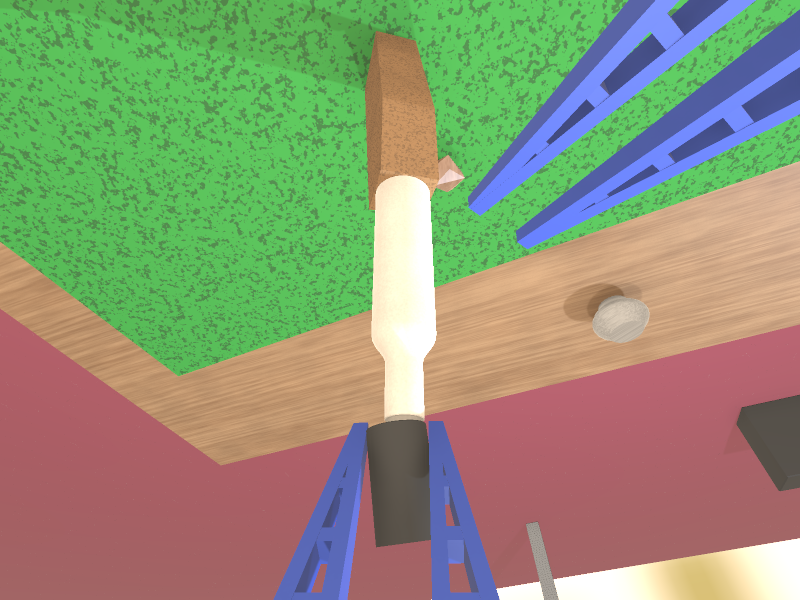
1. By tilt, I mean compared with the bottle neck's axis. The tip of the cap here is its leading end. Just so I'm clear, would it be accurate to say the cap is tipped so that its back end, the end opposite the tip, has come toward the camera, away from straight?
No
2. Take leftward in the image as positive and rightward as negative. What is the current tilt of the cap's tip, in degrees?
7°
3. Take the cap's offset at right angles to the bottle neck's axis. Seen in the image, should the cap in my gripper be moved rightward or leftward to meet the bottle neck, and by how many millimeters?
Rightward, 2.5 mm
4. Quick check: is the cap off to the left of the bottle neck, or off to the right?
It's off to the left.
